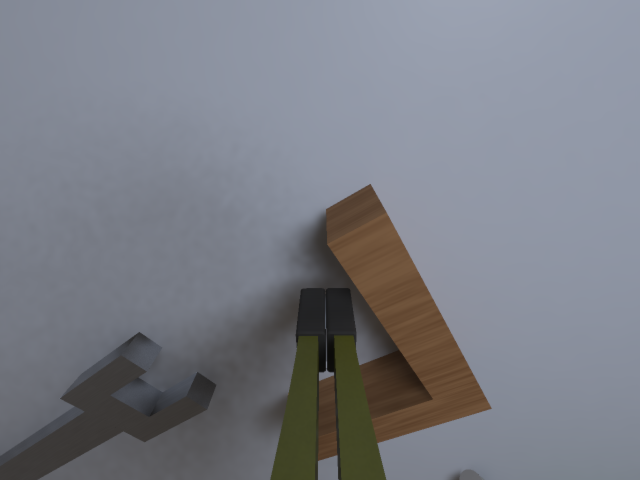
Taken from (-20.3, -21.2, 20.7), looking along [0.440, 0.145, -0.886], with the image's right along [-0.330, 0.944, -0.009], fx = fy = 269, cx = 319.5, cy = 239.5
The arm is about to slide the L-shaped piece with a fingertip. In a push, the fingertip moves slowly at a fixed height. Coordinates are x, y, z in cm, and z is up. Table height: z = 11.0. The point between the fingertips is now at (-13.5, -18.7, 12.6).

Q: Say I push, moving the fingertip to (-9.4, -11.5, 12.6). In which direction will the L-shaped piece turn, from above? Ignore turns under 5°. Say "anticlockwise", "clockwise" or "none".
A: none
